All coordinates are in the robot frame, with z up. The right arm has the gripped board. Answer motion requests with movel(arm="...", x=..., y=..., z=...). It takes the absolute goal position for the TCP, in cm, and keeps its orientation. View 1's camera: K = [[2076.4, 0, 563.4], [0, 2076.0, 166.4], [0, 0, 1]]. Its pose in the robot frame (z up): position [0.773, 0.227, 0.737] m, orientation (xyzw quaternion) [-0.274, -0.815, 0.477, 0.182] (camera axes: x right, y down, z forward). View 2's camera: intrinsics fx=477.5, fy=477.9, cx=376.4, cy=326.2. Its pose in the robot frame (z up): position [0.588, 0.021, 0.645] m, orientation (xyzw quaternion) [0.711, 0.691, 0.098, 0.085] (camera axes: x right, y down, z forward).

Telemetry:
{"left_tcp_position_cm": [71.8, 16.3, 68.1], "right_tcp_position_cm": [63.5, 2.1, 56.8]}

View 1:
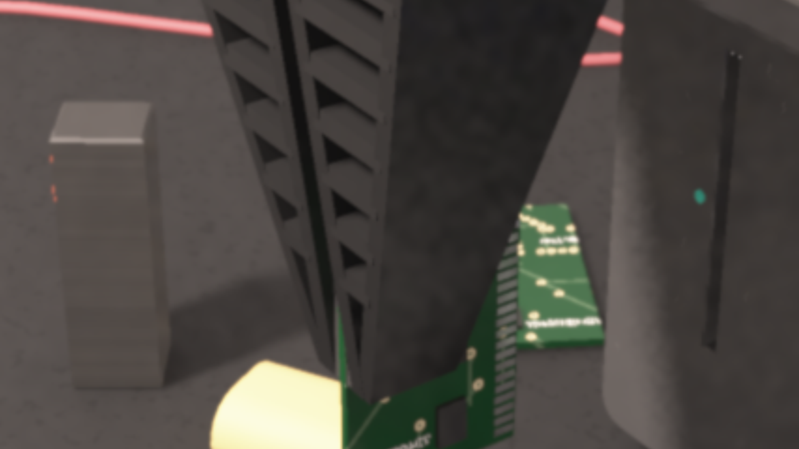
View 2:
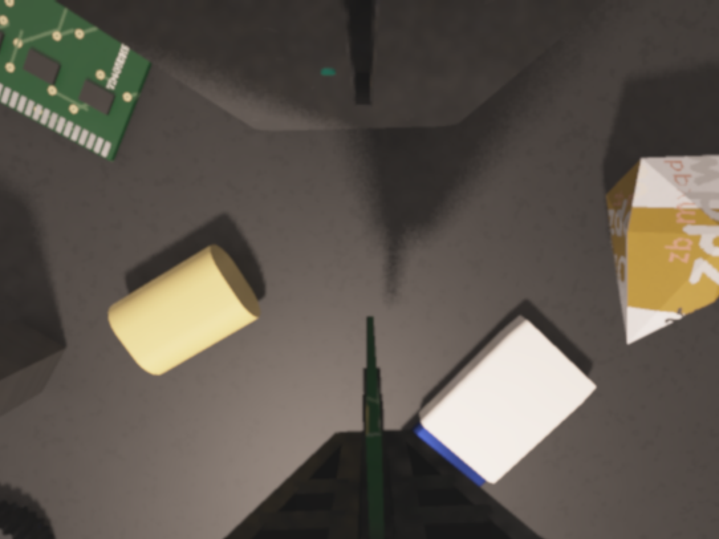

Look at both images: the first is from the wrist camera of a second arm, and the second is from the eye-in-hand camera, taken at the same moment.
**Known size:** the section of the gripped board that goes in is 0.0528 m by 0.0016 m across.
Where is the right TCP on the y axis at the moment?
2.1
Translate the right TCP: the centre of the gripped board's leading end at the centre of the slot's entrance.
movel(arm="right", x=59.4, y=2.1, z=56.8)
